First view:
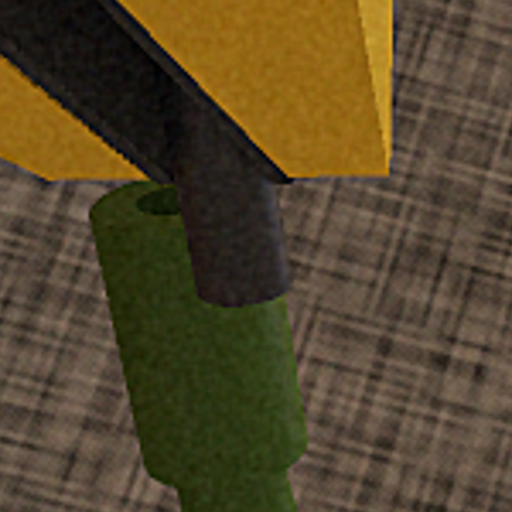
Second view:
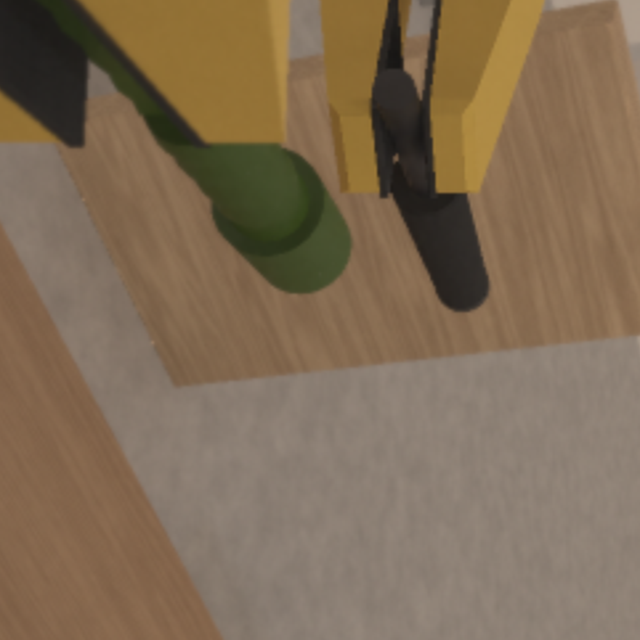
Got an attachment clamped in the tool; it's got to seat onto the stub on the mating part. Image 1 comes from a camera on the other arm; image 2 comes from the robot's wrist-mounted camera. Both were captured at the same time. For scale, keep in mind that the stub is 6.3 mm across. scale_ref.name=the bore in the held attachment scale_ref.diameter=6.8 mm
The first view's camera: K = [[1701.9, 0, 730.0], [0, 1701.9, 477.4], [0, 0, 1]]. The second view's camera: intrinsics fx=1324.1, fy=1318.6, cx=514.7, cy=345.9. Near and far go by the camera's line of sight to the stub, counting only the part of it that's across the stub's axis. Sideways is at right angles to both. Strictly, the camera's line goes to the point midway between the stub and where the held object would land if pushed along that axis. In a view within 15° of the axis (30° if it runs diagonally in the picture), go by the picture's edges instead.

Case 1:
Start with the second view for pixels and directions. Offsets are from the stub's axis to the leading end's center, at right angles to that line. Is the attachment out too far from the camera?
No
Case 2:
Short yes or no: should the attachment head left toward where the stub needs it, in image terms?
No
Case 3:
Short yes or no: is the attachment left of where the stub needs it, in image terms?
Yes
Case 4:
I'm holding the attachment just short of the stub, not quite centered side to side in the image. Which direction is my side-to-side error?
Leftward.
